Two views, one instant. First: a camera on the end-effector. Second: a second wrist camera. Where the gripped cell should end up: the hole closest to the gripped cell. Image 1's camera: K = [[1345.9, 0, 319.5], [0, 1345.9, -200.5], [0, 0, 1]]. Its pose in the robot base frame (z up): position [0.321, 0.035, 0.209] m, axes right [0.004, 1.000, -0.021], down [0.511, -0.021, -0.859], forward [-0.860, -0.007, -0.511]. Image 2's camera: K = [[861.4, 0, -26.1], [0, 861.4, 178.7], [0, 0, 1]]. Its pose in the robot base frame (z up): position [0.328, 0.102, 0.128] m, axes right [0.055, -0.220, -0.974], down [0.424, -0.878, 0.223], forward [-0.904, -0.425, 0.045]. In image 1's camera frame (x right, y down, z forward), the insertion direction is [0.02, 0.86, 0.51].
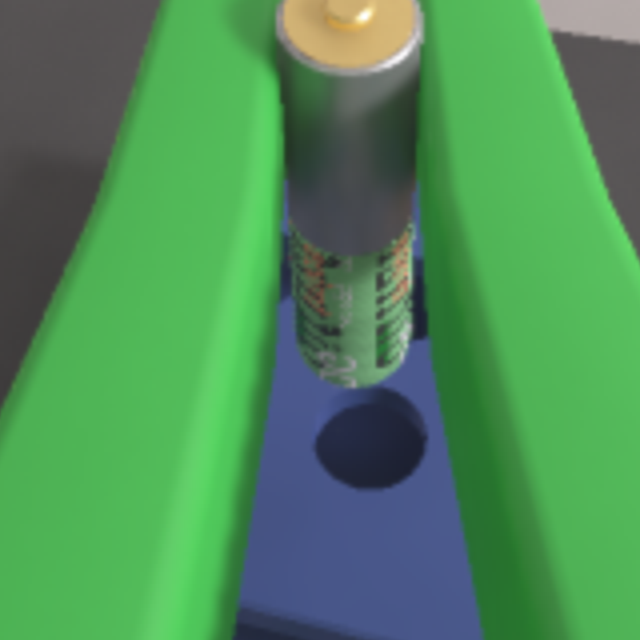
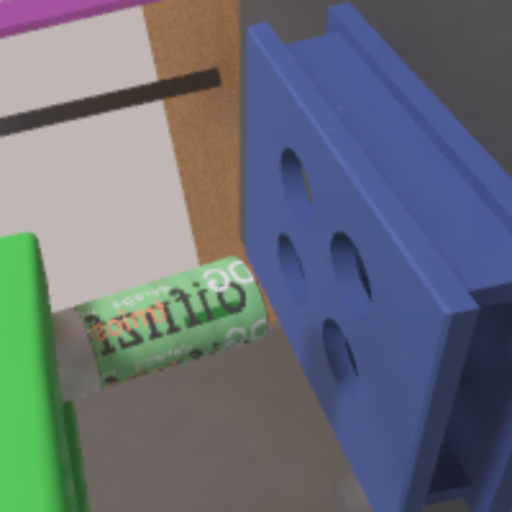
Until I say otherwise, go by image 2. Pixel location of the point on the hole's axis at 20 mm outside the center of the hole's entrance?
(185, 311)

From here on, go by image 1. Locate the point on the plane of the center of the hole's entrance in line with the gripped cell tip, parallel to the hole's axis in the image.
(353, 413)

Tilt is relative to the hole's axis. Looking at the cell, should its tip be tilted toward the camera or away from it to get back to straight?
toward

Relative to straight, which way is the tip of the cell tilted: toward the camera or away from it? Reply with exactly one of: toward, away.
away

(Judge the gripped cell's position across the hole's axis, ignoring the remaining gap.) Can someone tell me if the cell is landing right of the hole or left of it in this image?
It's landing left of it.

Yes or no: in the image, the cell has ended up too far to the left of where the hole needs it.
Yes

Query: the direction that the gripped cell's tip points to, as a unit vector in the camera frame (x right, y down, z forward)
[0.02, 0.77, 0.63]

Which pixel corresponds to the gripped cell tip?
(352, 334)

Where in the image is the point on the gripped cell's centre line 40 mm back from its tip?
(349, 50)

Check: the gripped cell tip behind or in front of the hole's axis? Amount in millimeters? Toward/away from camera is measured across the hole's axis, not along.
behind, 2.3 mm

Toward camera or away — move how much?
2.3 mm toward the camera.

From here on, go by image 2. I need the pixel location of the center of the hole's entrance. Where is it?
(350, 275)

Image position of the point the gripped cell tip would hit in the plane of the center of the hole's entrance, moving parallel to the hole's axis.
(342, 275)

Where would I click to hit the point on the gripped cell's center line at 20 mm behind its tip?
(95, 345)

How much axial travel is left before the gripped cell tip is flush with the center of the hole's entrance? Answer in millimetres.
11.7 mm

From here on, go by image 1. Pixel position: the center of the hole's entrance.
(369, 435)

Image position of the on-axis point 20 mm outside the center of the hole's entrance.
(369, 295)

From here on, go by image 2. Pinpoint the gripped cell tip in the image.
(248, 296)
